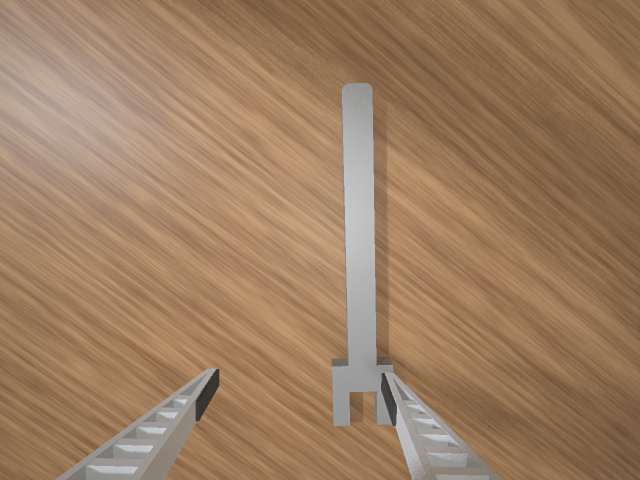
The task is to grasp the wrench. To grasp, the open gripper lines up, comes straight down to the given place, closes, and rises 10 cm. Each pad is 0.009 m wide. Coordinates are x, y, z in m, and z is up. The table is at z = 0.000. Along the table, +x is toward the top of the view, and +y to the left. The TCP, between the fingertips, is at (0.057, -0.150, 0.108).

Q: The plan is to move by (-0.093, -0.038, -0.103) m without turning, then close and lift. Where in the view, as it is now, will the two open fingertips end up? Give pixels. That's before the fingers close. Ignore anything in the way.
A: (307, 415) and (401, 417)

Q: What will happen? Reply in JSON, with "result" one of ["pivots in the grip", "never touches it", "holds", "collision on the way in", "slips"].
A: {"result": "pivots in the grip"}
